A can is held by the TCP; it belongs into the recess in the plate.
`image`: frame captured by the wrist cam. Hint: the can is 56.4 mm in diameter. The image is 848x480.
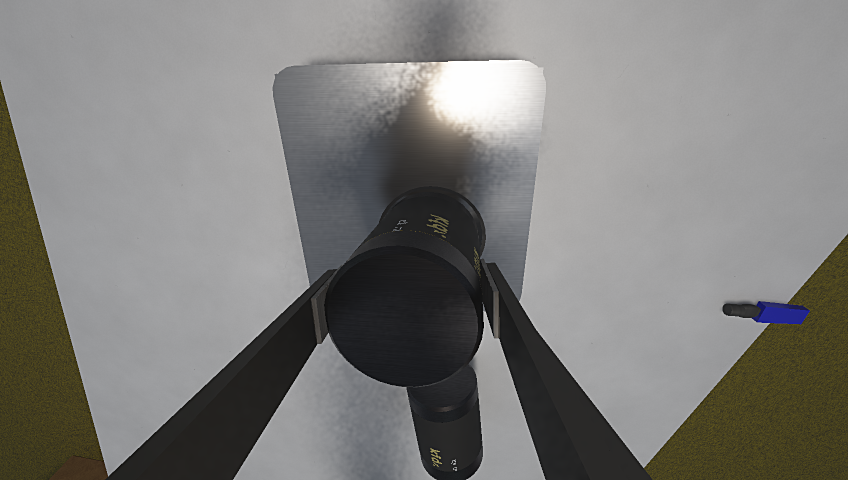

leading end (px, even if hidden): (430, 238)
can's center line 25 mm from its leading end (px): (424, 254)
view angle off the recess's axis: 26°
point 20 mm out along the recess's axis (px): (429, 254)
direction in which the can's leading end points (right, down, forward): [0.13, -0.33, 0.94]
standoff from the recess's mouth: 4.4 mm
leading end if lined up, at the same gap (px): (430, 241)
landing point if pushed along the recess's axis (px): (430, 235)
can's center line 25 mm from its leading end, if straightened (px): (428, 260)
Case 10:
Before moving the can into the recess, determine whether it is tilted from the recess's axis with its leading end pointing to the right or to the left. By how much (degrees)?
right, 5°
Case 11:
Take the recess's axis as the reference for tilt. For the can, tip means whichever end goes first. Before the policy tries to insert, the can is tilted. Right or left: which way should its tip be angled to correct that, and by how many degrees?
Left, 5 degrees
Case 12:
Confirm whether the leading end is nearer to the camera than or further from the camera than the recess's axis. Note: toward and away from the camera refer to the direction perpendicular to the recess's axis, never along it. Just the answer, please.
nearer
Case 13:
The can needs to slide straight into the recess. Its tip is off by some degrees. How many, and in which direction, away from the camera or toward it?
7 degrees, away from the camera.
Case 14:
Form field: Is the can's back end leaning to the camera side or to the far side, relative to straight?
The back end leans 7° to the camera side.
